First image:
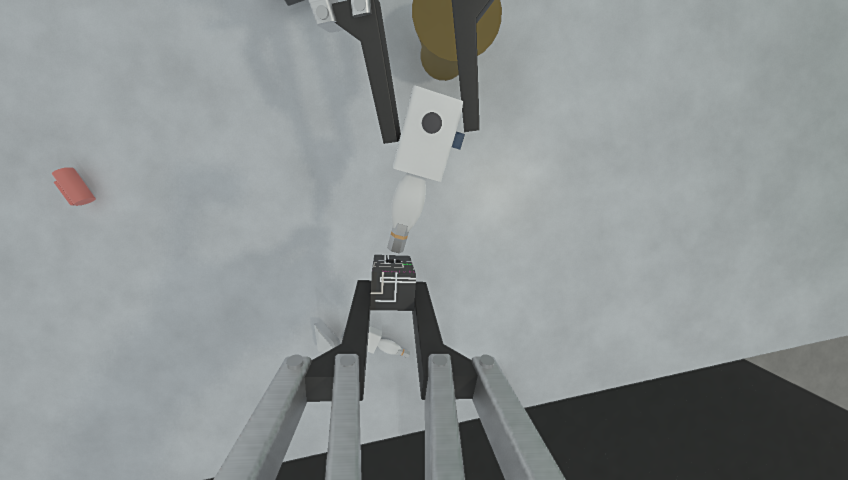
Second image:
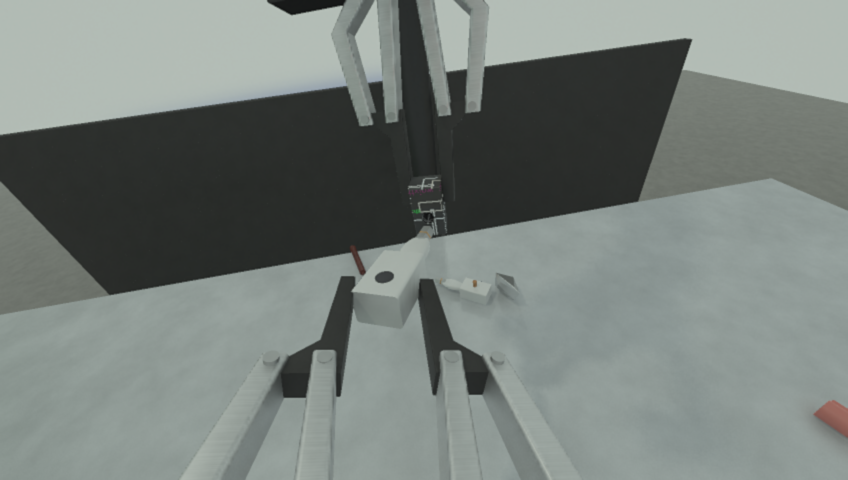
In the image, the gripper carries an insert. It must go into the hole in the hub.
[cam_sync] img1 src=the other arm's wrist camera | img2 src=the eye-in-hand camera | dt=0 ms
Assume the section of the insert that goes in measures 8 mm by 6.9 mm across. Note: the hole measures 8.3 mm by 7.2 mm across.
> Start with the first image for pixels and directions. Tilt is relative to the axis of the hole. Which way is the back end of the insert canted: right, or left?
It's canted right.
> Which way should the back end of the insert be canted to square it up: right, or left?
It should be canted left.
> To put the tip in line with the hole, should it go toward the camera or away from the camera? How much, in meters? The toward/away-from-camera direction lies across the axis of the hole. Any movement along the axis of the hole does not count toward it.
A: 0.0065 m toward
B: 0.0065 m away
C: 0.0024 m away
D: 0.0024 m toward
A
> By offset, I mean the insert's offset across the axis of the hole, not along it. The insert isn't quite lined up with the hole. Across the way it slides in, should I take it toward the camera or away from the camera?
toward
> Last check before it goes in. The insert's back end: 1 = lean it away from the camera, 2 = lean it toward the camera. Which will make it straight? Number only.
1
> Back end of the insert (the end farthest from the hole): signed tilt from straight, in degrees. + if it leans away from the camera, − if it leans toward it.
-7°
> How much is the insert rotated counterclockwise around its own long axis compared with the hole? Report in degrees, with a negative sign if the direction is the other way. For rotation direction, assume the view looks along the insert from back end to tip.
-1
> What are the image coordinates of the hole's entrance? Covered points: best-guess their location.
(393, 260)
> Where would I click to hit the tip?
(395, 250)
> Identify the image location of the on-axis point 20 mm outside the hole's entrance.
(395, 217)
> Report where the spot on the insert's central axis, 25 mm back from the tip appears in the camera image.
(409, 199)
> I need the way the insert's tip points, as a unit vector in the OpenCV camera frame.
[-0.28, 0.92, 0.26]
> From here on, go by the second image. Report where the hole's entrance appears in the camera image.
(428, 218)
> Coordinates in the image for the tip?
(427, 231)
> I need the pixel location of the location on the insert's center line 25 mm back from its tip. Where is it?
(413, 253)
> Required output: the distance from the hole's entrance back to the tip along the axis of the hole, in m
0.0037
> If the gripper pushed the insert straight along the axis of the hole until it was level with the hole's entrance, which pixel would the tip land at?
(428, 227)
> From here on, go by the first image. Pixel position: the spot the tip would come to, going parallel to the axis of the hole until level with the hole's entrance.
(394, 257)
